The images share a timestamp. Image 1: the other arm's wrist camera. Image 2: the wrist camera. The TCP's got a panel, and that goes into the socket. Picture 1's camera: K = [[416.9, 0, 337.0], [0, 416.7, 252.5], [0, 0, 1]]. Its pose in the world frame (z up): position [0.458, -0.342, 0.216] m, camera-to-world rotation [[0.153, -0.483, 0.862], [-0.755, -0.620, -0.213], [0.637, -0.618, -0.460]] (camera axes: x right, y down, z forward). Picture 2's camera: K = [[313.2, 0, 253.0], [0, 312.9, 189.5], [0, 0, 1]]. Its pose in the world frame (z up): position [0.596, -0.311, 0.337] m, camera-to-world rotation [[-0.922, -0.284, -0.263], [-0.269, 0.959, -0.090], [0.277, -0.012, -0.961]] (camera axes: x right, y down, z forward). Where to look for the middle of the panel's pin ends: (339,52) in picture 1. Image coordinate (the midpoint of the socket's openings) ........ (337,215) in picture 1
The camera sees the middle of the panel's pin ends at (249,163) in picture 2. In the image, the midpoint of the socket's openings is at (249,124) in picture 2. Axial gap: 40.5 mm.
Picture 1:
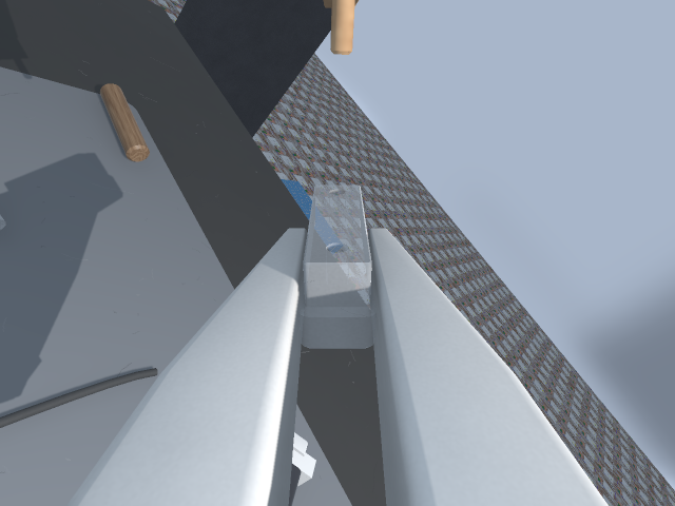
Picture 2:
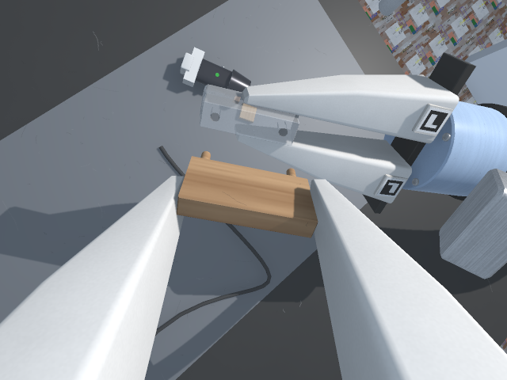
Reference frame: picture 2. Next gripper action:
Tilt the panel's tail end 3° further from the camera, pivoting on its leading end. Then push it straight in.
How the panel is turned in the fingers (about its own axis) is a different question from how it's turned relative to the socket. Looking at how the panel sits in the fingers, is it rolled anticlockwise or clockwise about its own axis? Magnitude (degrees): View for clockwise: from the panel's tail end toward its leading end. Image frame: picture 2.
11° clockwise
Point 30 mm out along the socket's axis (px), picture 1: (337,100)
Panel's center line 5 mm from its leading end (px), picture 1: (340,28)
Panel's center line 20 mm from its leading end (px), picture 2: (248,187)
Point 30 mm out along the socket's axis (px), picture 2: (249,152)
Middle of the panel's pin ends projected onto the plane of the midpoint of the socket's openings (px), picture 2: (249,124)
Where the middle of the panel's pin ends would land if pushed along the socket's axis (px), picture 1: (338,215)
